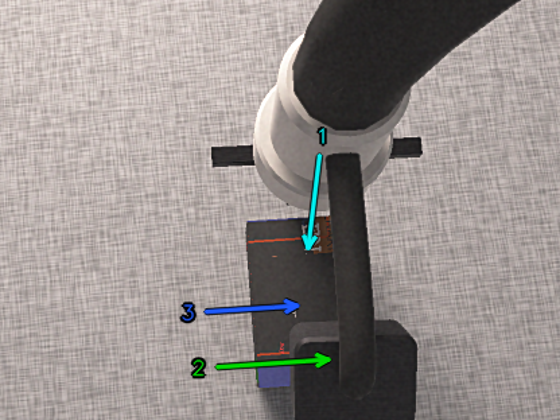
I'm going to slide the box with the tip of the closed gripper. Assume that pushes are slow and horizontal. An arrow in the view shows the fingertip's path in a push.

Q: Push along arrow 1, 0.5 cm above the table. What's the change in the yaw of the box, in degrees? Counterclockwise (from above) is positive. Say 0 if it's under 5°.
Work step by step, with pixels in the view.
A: The push goes from (319, 155) to (308, 247).
In the view, it goes mostly down.
The center of mass is at (305, 301).
The push's line passes through the center of mass.
Pushing down, through the center of mass, slides it with almost no turn.
Answer: 0
